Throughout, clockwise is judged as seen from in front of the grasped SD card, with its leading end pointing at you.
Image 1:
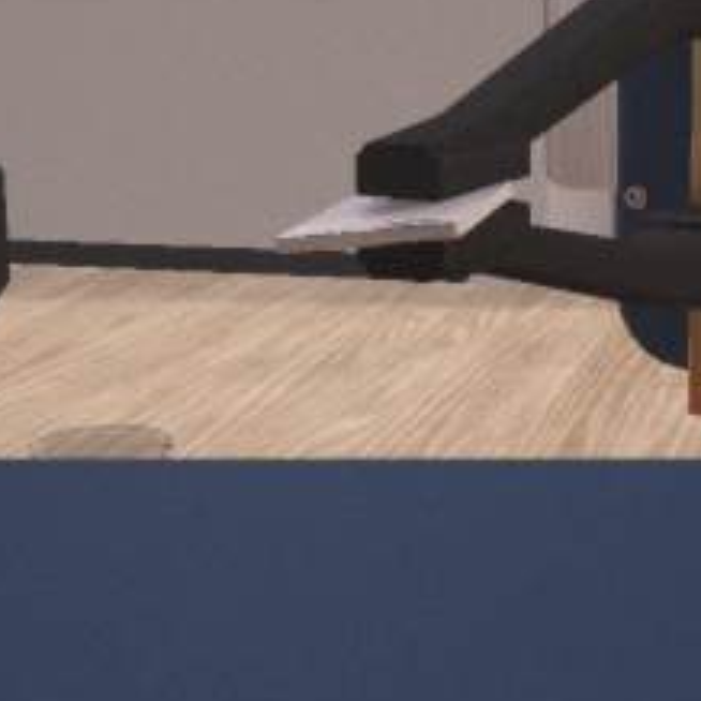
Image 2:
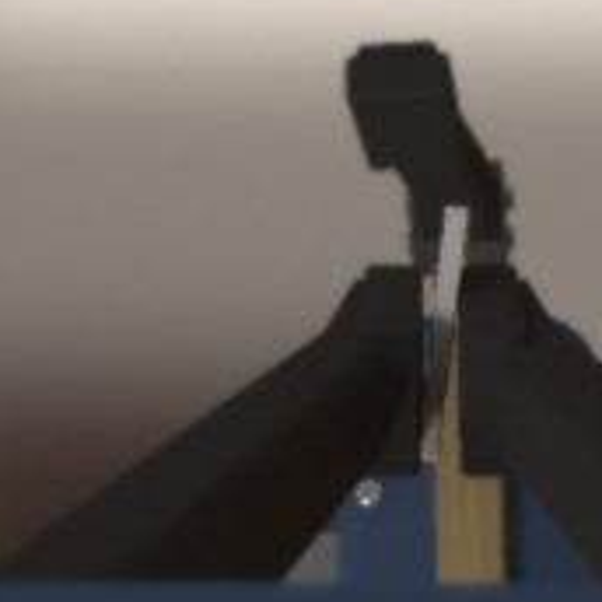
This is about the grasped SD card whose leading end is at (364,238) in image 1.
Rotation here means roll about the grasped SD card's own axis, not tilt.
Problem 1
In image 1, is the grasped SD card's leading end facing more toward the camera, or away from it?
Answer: toward

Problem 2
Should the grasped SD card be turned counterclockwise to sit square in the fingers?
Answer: no

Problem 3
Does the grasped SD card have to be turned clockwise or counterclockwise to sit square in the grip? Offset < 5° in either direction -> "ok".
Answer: clockwise
